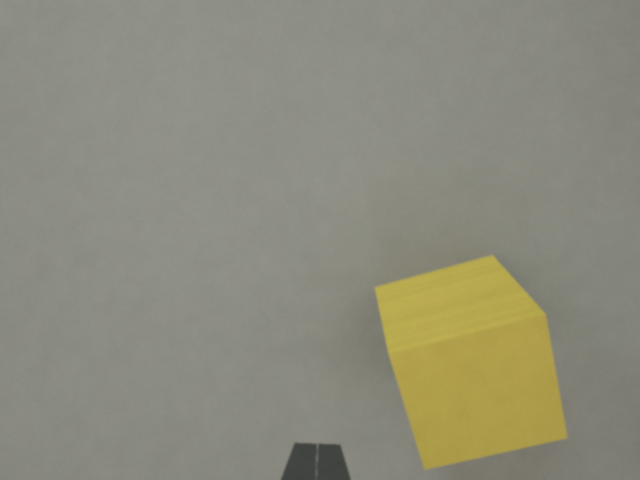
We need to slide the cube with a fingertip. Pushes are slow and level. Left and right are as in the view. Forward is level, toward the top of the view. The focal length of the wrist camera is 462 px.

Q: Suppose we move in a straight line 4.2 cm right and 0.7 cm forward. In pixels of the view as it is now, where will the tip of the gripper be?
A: [477, 444]

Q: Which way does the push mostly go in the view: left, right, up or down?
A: right

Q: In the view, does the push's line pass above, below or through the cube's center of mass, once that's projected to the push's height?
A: Below it

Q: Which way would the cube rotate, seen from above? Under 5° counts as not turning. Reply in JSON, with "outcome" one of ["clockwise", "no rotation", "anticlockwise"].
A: {"outcome": "anticlockwise"}
